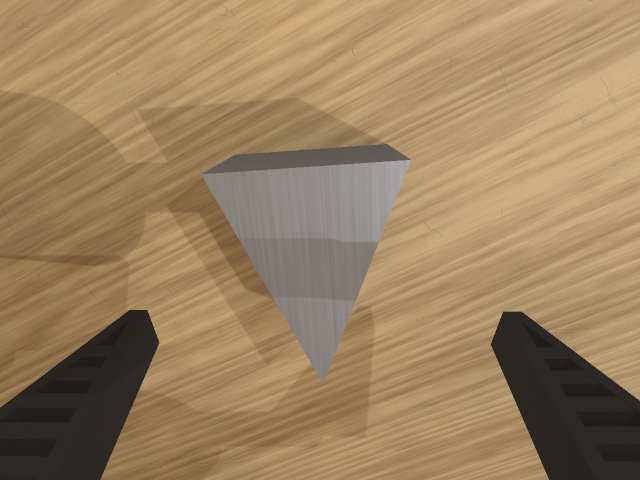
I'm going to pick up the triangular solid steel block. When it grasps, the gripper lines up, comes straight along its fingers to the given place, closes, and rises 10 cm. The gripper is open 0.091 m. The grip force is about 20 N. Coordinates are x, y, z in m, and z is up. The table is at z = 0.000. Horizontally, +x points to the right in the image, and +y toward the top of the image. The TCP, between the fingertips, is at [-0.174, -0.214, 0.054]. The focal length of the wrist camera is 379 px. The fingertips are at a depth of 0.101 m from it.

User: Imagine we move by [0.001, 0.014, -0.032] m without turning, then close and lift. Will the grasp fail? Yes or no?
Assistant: No

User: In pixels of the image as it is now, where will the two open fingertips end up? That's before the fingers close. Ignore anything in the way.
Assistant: [191, 237] and [466, 237]

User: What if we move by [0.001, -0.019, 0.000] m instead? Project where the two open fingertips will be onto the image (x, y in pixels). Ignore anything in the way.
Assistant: [165, 384] and [488, 386]
